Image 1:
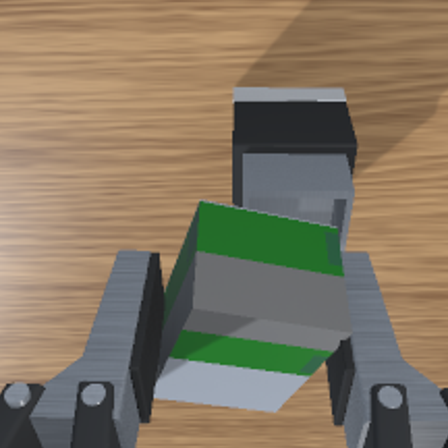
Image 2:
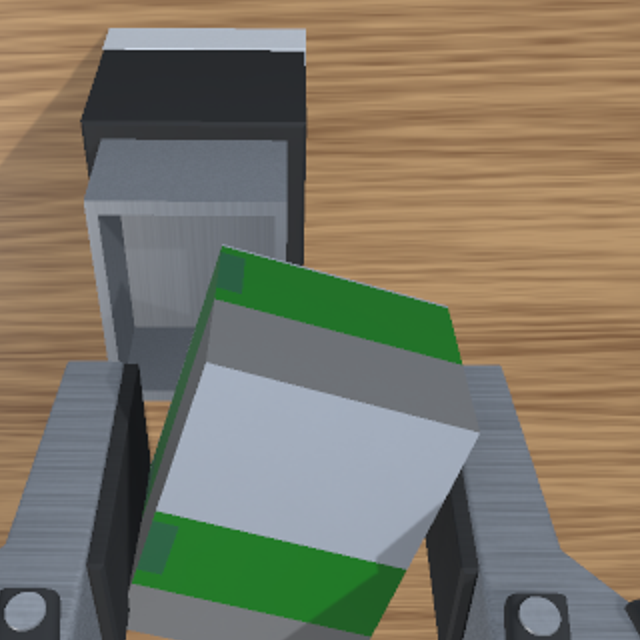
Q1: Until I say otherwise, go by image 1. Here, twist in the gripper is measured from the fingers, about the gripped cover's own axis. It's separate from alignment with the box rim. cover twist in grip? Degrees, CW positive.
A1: +17°
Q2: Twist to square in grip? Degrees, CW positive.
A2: -17°
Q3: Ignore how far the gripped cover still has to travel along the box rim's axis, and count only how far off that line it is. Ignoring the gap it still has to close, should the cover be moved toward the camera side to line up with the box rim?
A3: No
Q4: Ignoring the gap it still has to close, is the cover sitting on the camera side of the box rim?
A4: Yes
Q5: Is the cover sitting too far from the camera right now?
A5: No
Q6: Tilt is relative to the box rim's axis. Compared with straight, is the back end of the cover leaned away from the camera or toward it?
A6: Away from the camera
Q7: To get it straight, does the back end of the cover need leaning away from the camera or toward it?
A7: Toward the camera
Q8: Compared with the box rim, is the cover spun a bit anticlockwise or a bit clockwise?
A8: clockwise
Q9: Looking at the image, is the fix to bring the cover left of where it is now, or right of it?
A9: The fix is to bring it right.
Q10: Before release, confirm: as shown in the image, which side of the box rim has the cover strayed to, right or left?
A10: Left
